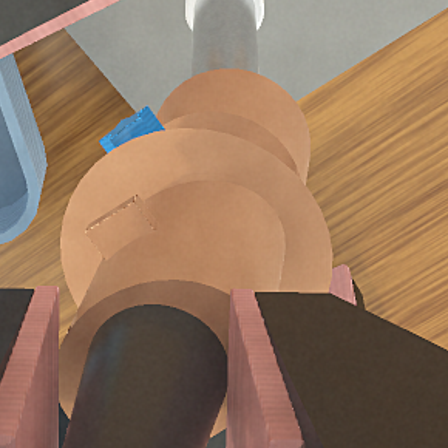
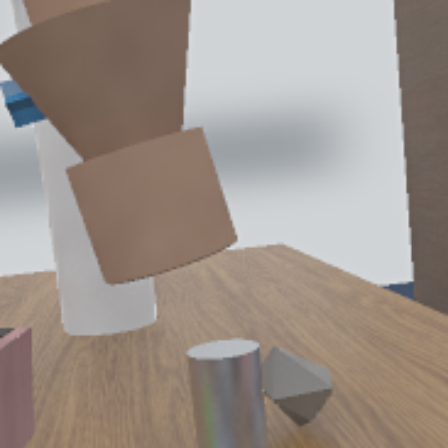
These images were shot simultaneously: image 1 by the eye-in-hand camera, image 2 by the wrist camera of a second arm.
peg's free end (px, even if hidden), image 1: (226, 144)
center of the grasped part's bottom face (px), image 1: (230, 144)
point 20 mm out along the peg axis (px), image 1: (227, 217)
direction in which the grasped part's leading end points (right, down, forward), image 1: [0.17, -0.35, 0.92]
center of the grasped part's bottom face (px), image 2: (172, 261)
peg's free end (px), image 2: (223, 348)
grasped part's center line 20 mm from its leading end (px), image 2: (131, 138)
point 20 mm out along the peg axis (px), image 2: (209, 219)
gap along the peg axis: 14 mm
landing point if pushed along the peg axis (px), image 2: (181, 346)
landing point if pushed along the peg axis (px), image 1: (230, 97)
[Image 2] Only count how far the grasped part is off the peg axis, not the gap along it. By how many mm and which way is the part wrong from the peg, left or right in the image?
6 mm left
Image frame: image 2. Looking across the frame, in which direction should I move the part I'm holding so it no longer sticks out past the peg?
To the right.
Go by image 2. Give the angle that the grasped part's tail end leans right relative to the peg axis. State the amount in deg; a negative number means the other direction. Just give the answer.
-12
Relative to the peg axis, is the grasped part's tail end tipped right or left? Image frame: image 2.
left
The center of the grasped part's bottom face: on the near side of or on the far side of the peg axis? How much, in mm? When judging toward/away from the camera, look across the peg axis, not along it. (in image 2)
5 mm to the far side
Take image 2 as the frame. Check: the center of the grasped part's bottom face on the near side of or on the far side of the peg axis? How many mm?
5 mm to the far side
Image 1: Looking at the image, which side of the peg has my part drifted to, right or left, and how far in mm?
Right, 1 mm
